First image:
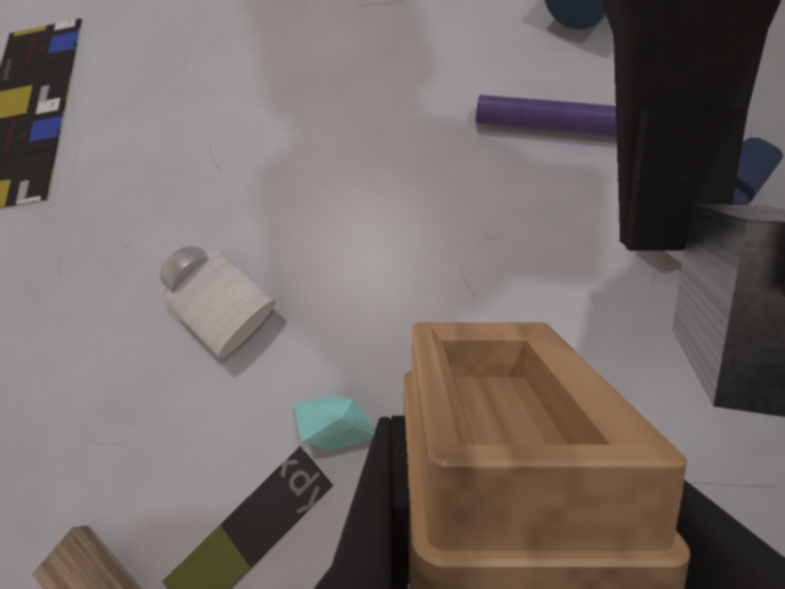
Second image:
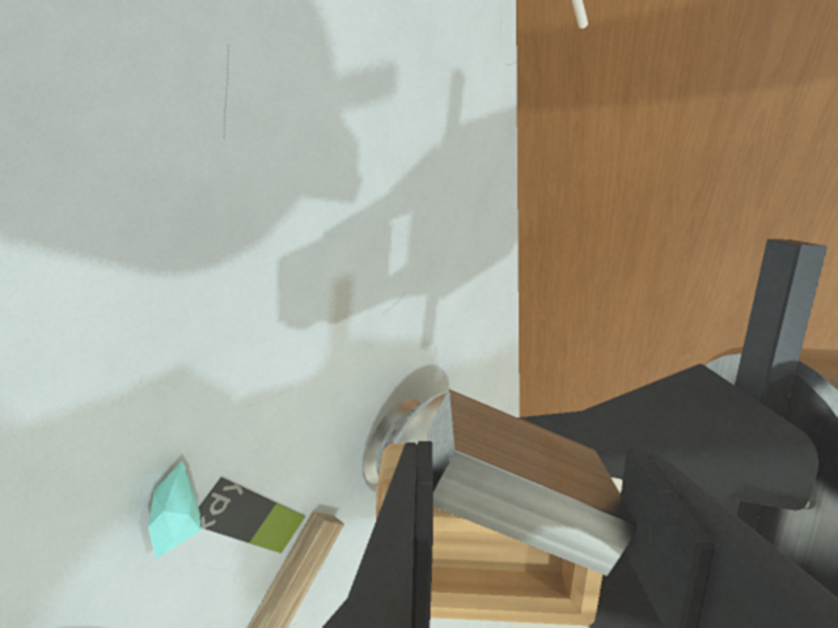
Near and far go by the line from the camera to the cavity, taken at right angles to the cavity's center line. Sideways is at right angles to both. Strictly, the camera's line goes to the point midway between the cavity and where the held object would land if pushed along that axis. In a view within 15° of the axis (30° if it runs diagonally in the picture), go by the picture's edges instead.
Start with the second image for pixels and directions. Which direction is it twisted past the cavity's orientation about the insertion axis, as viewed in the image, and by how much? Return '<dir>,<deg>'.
clockwise,22

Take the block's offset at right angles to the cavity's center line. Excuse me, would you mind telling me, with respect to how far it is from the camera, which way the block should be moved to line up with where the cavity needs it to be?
Farther from the camera

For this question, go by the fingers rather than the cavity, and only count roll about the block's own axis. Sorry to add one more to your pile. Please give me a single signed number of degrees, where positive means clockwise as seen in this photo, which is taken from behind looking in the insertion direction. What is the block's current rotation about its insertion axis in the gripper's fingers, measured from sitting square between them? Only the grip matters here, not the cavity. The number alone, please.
23

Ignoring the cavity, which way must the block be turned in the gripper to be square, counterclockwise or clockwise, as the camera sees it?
It must be turned counterclockwise in the gripper.

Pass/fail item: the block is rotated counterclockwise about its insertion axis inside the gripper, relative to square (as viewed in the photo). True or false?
False

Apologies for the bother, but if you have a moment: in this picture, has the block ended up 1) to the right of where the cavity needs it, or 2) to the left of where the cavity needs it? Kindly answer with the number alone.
1
